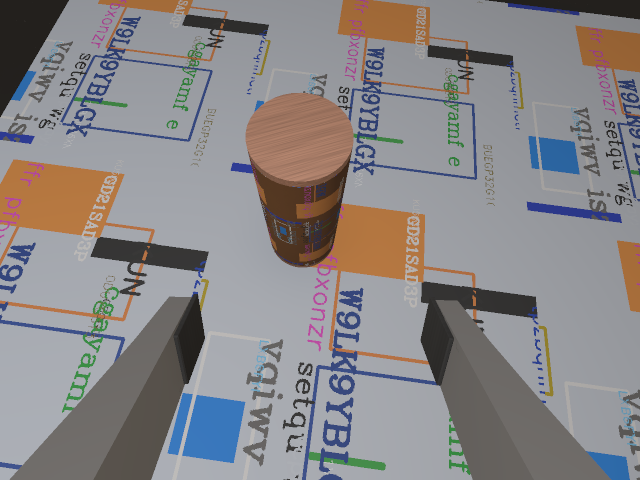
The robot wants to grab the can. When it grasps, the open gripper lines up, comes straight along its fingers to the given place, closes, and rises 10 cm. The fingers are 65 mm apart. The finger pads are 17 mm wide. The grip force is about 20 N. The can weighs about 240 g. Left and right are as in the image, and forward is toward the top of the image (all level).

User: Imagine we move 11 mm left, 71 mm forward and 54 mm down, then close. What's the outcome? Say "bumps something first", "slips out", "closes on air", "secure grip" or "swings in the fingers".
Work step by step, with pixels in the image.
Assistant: Open fingertips: (227, 191) and (356, 194)
Their height above the table: 119 mm
Way in: clear.
The fingers overlap it by 10 mm from their tips.
They meet a corner or a slope.
That's too steep for friction to hold.
Answer: slips out

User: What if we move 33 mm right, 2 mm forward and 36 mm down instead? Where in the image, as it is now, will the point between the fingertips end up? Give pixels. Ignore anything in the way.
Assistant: (396, 327)

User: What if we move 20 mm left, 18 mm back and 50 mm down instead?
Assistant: (261, 383)
